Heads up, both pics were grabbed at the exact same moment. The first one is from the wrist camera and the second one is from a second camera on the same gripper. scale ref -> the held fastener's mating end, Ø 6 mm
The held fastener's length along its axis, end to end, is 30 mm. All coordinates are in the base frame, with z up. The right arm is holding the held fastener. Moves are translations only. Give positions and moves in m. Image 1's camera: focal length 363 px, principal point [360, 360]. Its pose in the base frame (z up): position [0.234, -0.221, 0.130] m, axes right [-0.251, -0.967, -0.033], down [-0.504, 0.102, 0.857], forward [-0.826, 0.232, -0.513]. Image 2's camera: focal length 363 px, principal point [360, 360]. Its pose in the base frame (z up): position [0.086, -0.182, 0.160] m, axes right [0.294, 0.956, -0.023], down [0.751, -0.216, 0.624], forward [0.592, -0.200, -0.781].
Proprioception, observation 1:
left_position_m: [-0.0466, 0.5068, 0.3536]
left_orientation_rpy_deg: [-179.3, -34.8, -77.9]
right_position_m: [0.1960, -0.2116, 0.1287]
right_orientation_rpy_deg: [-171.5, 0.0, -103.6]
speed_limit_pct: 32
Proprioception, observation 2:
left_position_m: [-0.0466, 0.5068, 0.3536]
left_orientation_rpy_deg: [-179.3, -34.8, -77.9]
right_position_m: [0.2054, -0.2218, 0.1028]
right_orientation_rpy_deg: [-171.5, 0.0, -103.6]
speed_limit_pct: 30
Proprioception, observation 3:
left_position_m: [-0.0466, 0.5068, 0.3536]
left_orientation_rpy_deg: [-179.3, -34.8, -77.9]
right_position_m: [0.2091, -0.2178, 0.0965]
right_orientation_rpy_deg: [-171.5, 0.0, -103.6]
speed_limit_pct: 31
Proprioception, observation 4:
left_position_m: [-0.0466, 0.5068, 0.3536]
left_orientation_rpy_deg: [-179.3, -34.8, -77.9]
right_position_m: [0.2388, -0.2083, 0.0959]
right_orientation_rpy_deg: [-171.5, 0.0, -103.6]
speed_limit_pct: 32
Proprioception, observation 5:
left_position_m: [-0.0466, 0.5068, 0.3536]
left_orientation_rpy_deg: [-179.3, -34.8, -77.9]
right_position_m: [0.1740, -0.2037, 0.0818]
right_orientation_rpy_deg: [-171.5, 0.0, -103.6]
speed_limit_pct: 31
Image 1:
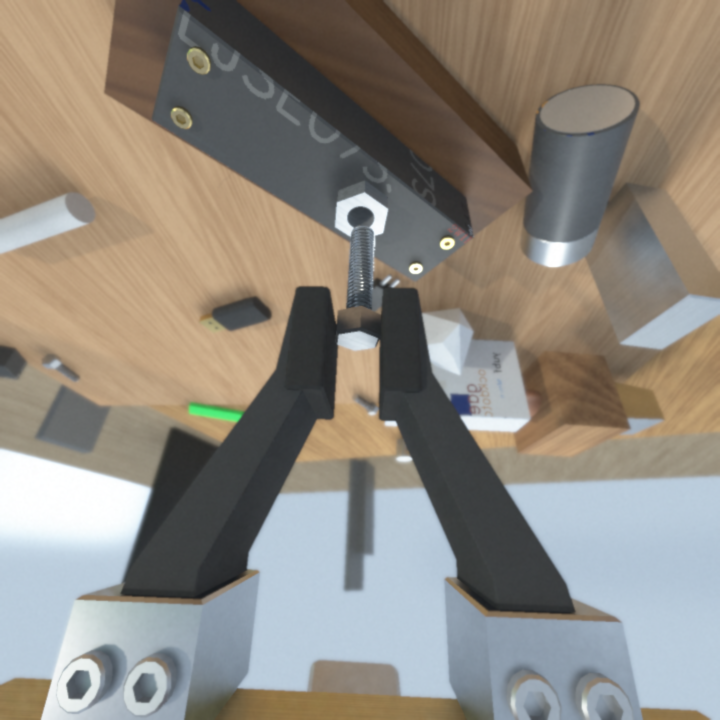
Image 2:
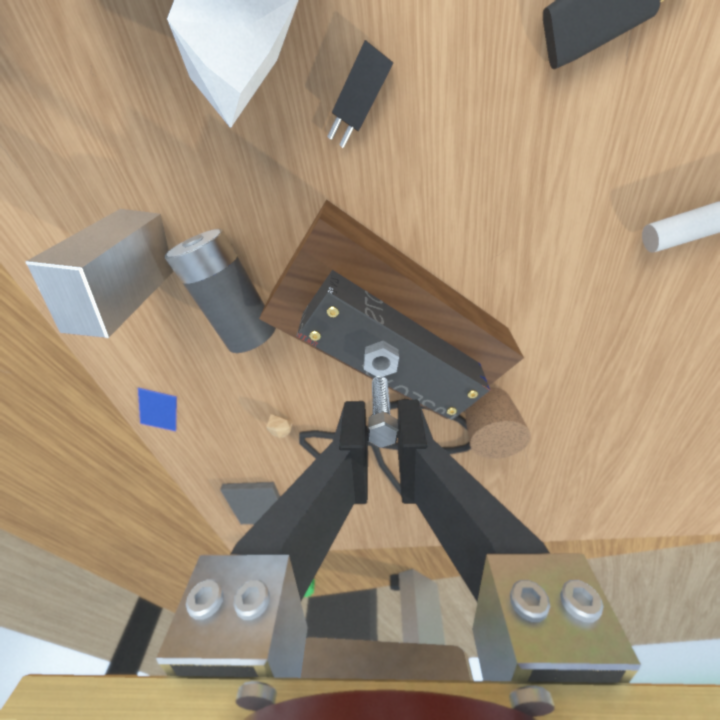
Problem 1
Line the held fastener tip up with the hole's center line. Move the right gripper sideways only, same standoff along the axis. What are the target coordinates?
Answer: [0.1721, -0.2024, 0.0818]
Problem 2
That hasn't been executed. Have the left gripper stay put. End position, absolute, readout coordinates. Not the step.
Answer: [-0.0466, 0.5068, 0.3536]
